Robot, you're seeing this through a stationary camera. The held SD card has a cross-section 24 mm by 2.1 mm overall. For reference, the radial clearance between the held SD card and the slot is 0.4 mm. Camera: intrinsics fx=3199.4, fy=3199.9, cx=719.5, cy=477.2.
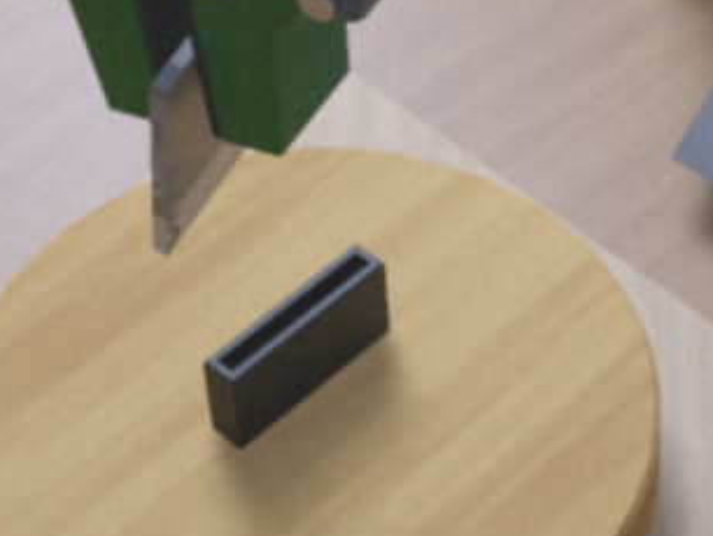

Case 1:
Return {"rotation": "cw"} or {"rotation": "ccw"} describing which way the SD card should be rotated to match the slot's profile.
{"rotation": "cw"}

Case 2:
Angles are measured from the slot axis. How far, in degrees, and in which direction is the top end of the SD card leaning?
5° to the right

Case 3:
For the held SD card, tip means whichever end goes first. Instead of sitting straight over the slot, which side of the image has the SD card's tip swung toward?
Left

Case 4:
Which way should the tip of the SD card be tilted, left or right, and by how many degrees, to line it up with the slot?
Right, 5 degrees

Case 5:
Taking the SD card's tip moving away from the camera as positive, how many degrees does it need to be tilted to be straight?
-7°

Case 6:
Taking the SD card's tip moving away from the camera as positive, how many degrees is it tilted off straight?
7°

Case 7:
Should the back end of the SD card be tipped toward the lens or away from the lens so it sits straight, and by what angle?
Away from the lens, 7°

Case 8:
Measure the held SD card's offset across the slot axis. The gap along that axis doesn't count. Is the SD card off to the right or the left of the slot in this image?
The left

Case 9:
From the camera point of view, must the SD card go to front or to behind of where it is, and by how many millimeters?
To front, 4.0 mm
